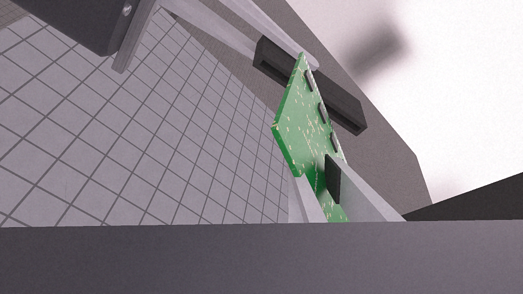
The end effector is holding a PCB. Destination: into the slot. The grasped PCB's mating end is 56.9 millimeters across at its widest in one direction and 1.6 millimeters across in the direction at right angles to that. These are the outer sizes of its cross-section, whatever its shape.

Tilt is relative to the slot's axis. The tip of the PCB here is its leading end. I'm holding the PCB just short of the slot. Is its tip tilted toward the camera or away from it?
Away from the camera.

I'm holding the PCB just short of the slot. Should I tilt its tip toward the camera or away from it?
Toward the camera.

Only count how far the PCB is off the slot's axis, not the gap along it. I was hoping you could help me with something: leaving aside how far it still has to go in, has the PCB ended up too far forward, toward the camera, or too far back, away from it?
back

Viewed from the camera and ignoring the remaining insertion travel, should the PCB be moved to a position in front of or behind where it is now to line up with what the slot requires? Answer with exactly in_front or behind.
in_front

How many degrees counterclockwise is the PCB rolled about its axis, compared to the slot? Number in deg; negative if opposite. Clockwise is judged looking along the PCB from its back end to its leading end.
-28

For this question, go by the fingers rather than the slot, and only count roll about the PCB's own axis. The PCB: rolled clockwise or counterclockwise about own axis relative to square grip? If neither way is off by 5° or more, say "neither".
counterclockwise

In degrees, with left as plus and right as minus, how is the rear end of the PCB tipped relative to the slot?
+6°

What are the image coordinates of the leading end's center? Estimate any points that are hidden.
[325, 113]

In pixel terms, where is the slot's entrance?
[313, 98]

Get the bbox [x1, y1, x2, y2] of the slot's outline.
[259, 59, 361, 132]

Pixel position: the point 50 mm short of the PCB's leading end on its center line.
[318, 188]

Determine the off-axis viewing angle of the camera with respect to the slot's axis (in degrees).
33°

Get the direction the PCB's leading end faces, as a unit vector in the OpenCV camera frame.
[0.21, -0.54, 0.82]

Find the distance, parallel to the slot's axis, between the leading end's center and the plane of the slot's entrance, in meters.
0.011 m

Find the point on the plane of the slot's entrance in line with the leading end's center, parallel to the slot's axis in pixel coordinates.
[323, 100]

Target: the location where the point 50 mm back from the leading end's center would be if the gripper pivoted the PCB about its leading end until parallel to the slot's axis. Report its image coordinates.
[338, 206]

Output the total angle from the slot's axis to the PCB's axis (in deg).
11°
